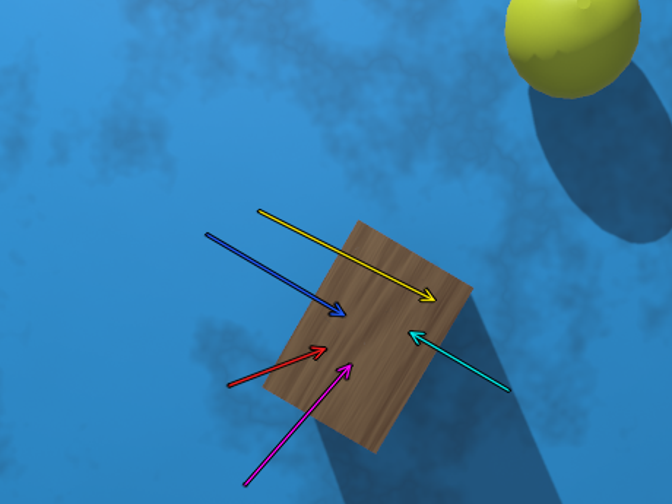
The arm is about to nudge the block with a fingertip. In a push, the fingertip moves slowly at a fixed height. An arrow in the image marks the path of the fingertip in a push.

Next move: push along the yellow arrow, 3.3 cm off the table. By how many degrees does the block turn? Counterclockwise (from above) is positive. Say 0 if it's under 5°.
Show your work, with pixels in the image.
The push goes from [259, 211] to [433, 300].
In the image, it goes mostly right.
The center of mass is at [375, 333].
The push's line passes above the center of mass.
Pushing right, above the center of mass, turns it clockwise.
Answer: -59
